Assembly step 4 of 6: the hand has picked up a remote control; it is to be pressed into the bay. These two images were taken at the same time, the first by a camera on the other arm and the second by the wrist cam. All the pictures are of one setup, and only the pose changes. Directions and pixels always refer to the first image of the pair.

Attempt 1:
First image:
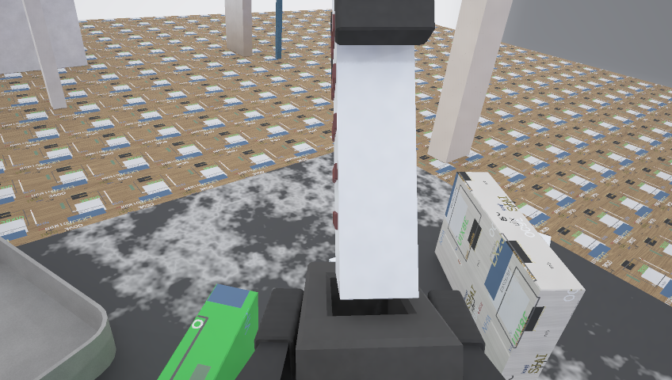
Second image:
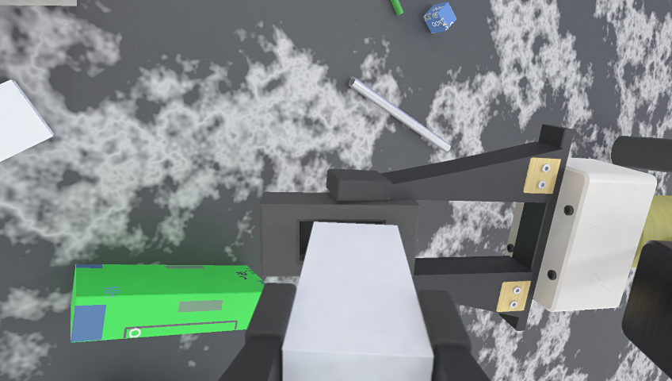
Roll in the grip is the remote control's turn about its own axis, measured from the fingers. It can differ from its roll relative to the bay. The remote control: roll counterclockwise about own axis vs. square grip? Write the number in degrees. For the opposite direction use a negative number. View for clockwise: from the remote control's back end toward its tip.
0

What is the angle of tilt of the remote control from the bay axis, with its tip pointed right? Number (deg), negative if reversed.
0

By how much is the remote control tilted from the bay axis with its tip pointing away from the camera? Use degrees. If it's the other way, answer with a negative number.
-5
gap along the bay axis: 0.003 m

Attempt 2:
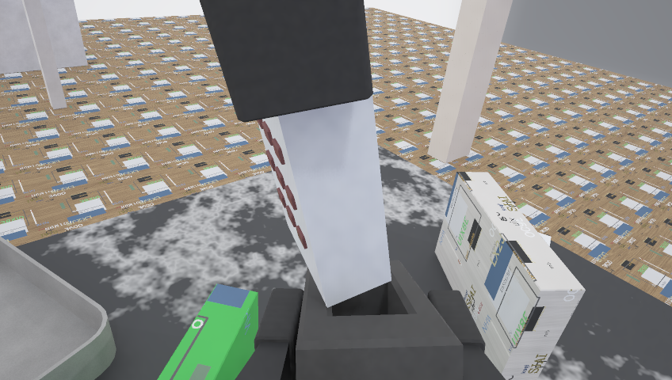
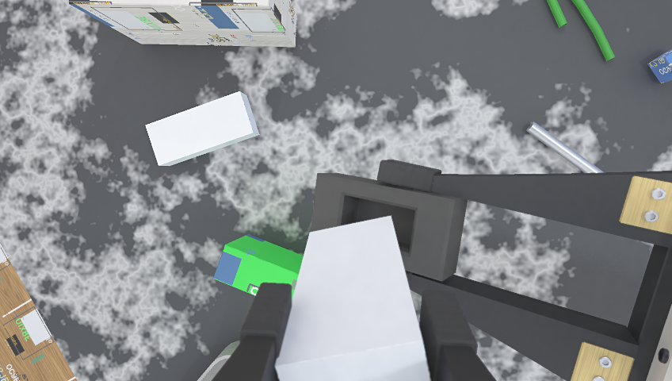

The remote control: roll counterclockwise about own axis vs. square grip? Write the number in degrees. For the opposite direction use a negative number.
15

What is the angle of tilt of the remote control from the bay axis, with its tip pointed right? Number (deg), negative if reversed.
7

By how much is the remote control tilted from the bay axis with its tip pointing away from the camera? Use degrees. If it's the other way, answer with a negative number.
33
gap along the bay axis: 0.011 m

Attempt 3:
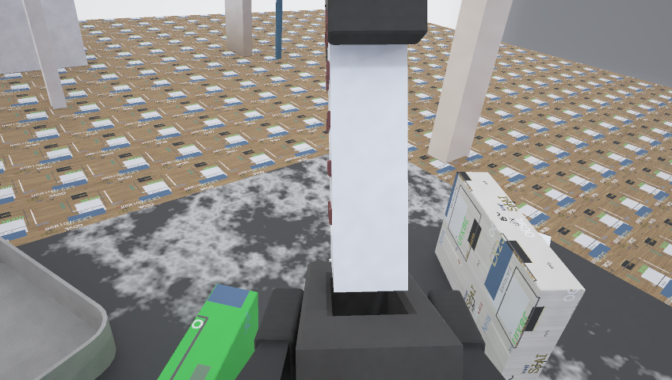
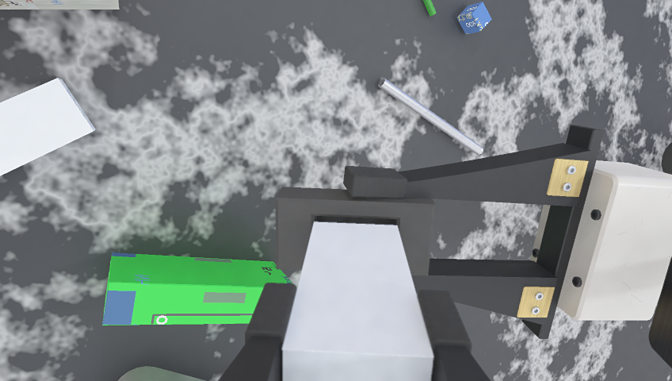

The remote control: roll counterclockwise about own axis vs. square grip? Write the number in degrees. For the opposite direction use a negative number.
0

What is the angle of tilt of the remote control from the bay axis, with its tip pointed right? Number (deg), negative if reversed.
0

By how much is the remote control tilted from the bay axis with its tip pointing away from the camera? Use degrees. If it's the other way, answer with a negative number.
0
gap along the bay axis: 0.005 m

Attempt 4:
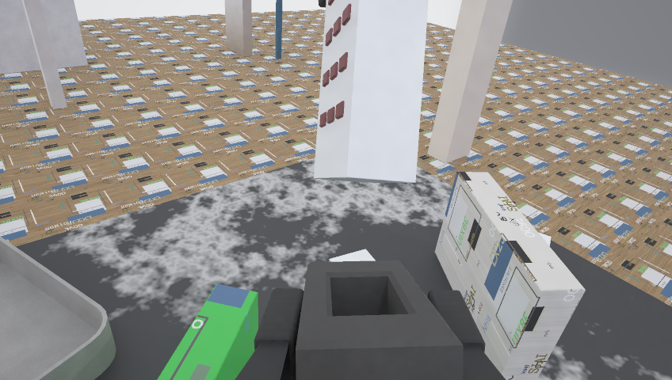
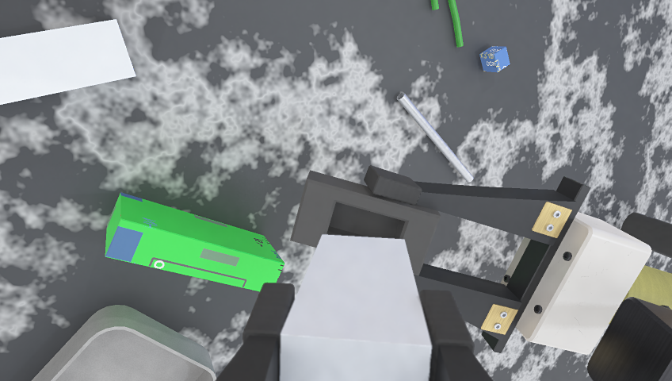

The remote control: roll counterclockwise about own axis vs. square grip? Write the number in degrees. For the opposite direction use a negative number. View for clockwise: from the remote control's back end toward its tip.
0

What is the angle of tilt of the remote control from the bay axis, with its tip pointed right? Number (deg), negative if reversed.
-5

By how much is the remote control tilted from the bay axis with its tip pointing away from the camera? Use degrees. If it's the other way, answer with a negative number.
-5
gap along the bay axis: 0.030 m

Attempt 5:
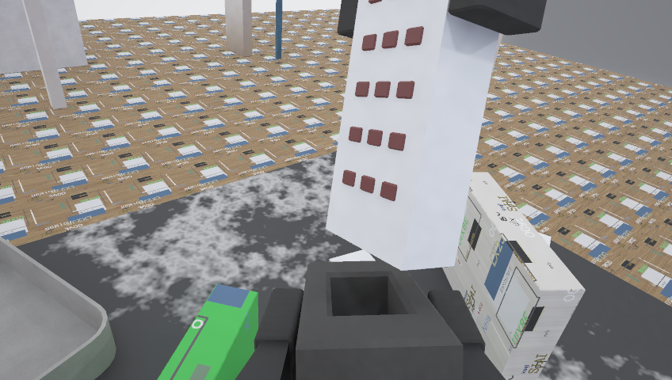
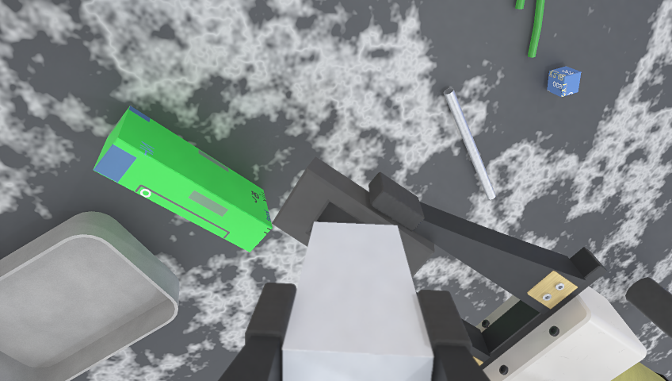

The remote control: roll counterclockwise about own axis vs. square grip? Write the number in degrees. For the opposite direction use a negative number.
0

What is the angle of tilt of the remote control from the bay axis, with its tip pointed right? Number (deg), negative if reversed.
-9

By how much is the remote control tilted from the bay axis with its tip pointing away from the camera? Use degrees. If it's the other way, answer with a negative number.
4
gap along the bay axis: 0.012 m
